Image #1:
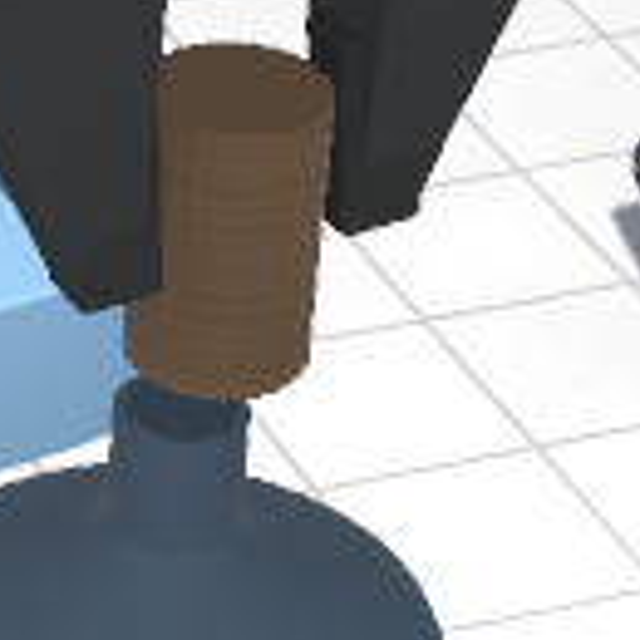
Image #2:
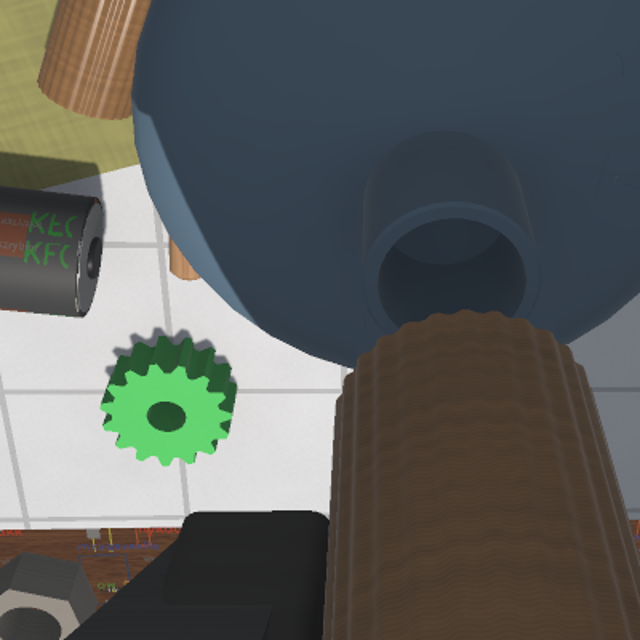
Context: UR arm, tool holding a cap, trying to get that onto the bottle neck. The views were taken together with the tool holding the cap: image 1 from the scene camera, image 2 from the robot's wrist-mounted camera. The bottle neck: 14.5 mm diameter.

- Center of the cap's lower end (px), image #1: (215, 348)
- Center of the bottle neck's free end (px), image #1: (181, 404)
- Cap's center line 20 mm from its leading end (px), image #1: (229, 182)
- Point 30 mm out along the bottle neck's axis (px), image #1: (201, 160)
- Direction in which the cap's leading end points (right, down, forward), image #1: [-0.01, 0.86, 0.50]
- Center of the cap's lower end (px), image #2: (465, 419)
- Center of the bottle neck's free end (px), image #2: (452, 284)
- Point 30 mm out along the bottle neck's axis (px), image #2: (483, 559)
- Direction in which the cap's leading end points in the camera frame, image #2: [-0.09, -0.49, 0.87]
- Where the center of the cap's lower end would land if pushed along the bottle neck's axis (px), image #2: (456, 340)
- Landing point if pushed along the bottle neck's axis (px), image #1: (208, 431)
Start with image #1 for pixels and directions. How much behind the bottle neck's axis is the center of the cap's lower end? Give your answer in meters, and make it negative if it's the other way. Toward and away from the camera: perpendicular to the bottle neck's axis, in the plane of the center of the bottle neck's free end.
-0.0046
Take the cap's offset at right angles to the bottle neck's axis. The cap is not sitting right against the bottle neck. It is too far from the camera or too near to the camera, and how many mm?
Too near to the camera, by 4.6 mm.
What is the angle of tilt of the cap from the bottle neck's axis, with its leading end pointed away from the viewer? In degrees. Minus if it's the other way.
-0.1
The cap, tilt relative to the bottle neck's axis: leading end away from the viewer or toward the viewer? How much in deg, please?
Toward, 0.1°
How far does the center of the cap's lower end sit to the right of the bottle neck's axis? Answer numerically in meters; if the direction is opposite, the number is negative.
0.0030
